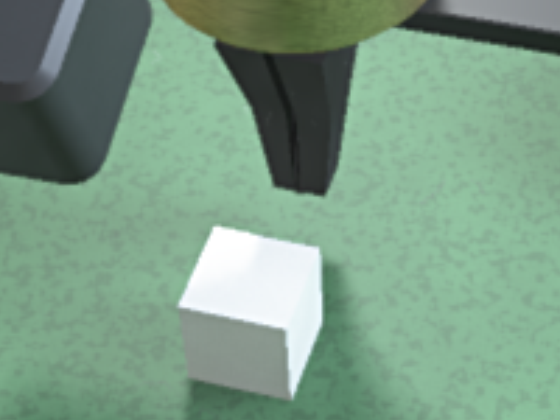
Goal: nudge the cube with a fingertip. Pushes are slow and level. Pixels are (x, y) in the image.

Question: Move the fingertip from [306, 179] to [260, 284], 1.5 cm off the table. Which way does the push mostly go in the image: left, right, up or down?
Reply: down

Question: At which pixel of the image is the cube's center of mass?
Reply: [253, 313]

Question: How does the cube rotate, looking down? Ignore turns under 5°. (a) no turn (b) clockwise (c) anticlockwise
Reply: a
